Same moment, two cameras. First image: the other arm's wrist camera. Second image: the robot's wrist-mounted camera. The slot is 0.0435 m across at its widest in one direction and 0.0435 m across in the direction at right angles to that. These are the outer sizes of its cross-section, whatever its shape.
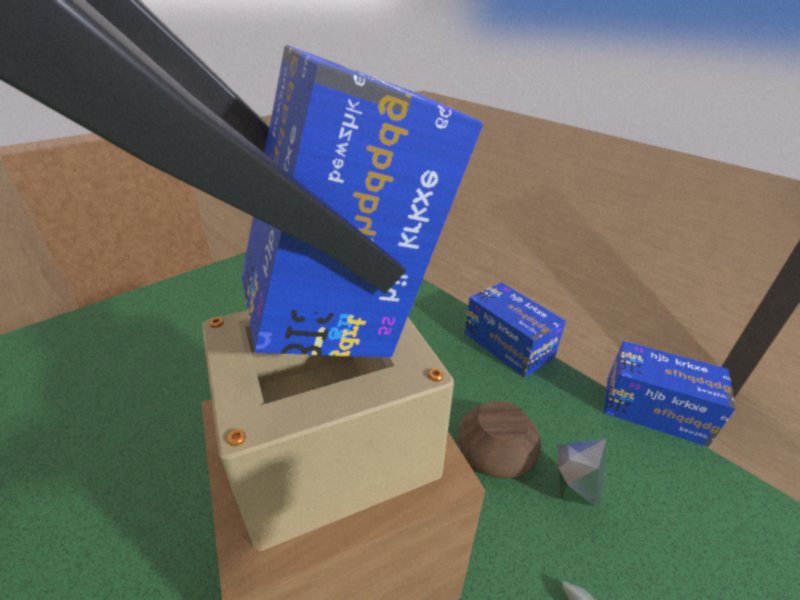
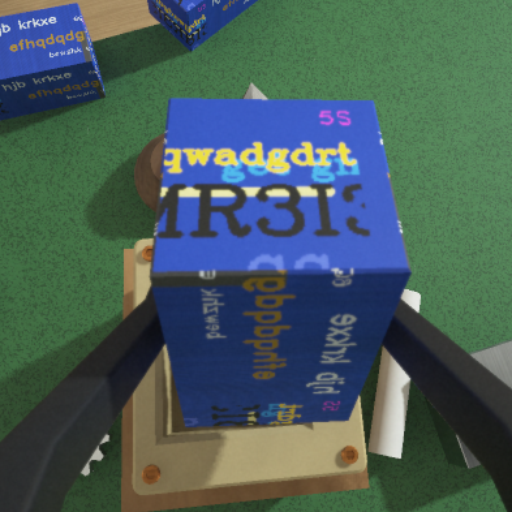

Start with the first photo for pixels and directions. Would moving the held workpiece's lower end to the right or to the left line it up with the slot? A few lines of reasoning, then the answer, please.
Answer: Tip at [313, 317], slot at [312, 342]
Gap along the axis ≈ 18.7 mm
Pushed straight in, it lands at [318, 357]
Its miss has a component of 4.4 px to the right
Scale that way ≈ 2.77 px/mm
Offset = 4.4 / 2.77 = 1.6 mm
Answer: Left

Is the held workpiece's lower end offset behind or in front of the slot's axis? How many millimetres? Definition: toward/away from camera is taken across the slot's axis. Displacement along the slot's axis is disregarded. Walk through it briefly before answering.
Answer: Tip at [313, 317], slot at [312, 342]
Gap along the axis ≈ 18.7 mm
Pushed straight in, it lands at [318, 357]
Its miss has a component of 16.4 px toward the viewer
Scale that way ≈ 1.79 px/mm
Offset = 16.4 / 1.79 = 9.2 mm
Answer: In front, 9.2 mm

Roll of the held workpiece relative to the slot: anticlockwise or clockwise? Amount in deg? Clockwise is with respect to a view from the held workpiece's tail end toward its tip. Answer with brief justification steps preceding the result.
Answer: Across its tip, its midline runs from [249, 312] to [369, 321]
Matched to the slot, that would run from [249, 314] to [368, 319]
So it's rolled about 3° clockwise
Answer: Clockwise, 3 degrees

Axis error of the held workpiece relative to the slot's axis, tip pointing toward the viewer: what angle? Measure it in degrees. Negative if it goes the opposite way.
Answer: 4

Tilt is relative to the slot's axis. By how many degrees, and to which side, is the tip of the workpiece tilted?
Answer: 19° to the left
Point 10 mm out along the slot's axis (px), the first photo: [309, 321]
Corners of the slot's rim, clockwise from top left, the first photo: [243, 322], [349, 298], [387, 363], [263, 400]
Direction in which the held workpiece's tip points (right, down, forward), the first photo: [-0.32, 0.84, 0.44]
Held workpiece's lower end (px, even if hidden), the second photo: [265, 349]
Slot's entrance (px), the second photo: [232, 357]
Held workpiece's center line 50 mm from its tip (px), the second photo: [272, 250]
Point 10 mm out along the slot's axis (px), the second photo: [232, 354]
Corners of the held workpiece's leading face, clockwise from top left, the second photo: [195, 287], [329, 285], [345, 419], [188, 425]
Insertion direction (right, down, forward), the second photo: [-0.11, 0.32, 0.94]
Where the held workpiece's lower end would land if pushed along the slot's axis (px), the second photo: [261, 355]
